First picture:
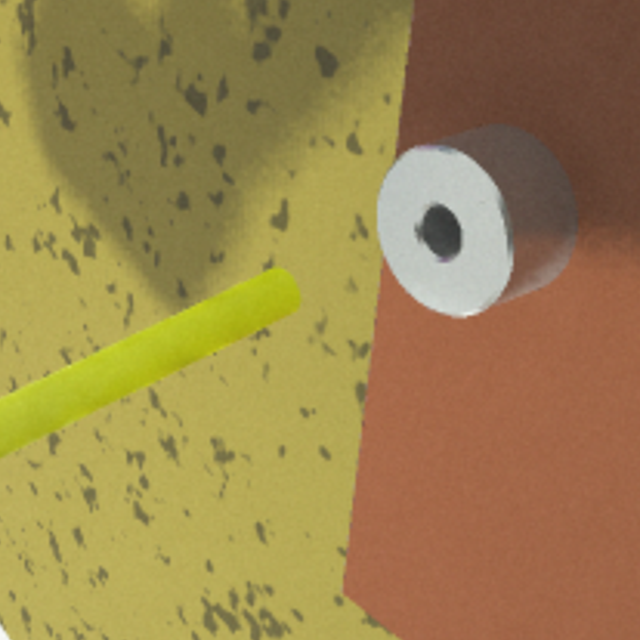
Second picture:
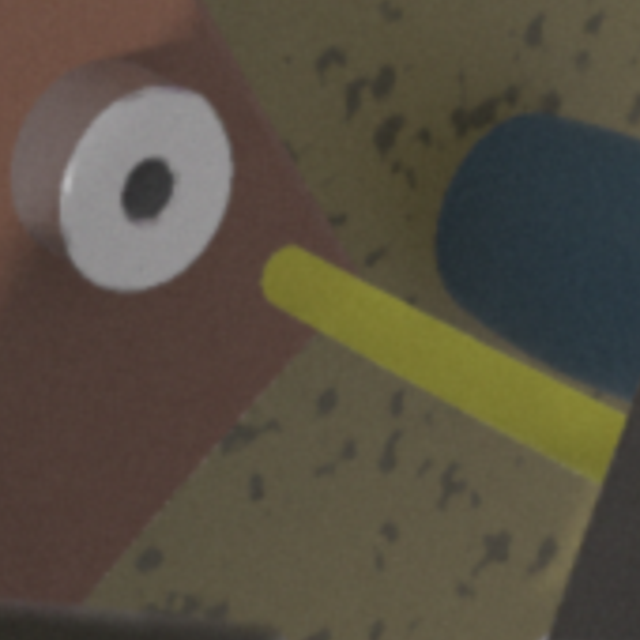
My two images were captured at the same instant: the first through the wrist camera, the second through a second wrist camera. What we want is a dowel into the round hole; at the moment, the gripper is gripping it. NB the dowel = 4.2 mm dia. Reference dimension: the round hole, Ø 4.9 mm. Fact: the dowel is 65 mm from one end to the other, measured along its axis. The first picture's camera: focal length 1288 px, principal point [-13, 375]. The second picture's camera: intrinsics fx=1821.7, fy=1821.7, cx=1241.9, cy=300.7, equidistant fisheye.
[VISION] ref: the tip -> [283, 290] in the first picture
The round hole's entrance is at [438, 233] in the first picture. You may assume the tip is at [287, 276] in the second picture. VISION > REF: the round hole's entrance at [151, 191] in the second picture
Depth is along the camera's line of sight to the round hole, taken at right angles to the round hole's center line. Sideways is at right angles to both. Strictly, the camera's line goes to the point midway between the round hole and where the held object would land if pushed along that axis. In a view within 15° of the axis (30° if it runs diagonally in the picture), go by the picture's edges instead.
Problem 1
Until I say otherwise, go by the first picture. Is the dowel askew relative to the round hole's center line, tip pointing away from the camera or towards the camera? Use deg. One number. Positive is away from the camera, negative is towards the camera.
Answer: -2

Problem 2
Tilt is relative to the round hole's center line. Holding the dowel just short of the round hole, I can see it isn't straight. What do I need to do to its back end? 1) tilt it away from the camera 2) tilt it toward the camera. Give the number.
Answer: 2

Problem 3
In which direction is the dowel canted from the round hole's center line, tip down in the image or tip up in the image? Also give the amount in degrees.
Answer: up, 5°

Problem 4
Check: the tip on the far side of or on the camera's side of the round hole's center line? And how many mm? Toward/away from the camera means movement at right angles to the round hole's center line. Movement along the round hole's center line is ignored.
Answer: 0 mm
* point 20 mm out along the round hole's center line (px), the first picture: [269, 293]
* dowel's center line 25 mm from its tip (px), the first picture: [42, 407]
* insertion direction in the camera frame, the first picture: [0.86, -0.30, 0.40]
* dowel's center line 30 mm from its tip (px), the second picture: [559, 422]
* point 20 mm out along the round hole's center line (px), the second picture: [301, 279]
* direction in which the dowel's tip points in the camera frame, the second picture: [-0.86, -0.29, 0.42]
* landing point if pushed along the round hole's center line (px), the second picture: [148, 194]
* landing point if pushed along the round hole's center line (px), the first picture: [440, 233]

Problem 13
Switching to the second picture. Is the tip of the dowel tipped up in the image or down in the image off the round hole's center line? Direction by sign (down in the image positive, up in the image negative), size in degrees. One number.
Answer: 1
